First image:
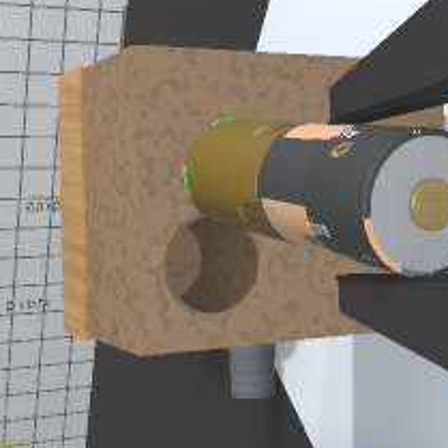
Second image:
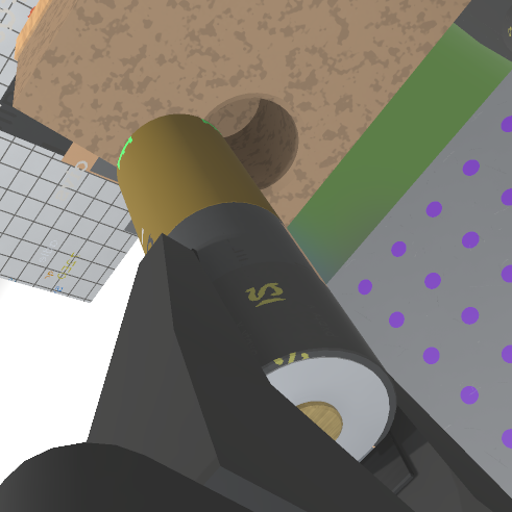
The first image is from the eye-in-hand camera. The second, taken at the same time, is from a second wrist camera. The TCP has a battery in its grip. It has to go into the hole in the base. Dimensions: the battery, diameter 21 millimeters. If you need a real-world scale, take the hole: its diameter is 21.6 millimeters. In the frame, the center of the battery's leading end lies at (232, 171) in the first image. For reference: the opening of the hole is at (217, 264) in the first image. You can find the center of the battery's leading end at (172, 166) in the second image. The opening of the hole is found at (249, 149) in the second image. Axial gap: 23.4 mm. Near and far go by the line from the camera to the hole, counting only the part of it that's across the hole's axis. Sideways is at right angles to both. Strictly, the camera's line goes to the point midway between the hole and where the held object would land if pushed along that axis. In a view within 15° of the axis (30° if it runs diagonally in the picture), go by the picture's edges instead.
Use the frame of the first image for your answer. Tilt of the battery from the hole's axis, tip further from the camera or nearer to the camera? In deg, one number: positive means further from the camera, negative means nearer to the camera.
0

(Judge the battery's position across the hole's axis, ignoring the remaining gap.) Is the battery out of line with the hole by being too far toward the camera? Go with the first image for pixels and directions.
Yes

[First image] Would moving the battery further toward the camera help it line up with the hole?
No

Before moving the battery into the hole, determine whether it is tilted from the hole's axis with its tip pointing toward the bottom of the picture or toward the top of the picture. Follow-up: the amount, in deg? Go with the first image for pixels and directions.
6° up

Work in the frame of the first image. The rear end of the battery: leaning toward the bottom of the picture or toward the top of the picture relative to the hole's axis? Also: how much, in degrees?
6° down

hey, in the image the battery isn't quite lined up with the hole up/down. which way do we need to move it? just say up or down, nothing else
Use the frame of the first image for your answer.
down

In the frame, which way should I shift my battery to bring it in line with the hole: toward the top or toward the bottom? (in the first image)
bottom
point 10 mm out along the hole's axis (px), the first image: (235, 266)
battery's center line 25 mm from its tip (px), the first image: (287, 180)
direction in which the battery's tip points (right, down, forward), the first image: [-0.48, -0.08, 0.87]
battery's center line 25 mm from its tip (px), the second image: (206, 231)
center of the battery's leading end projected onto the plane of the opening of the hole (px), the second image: (157, 125)
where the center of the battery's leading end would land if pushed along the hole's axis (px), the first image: (189, 175)

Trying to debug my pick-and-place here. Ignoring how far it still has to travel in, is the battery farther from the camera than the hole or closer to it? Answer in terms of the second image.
Closer

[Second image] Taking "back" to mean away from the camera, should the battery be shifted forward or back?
back

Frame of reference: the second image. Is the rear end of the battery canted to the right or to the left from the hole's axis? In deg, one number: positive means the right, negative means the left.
3

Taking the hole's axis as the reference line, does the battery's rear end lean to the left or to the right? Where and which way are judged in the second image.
right
